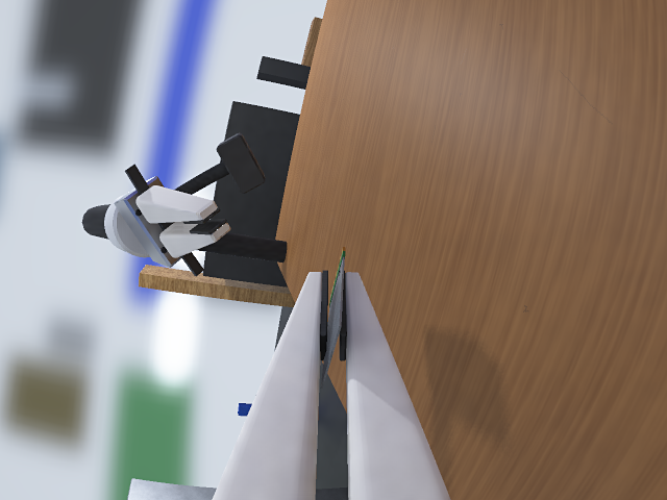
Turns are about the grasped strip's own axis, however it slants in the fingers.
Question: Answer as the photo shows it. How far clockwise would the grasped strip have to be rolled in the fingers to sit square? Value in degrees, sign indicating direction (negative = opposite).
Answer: -13
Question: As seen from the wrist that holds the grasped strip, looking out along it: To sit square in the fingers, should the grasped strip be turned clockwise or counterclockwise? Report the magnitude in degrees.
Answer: Counterclockwise, 13°
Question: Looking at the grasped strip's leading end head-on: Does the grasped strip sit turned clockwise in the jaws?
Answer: No
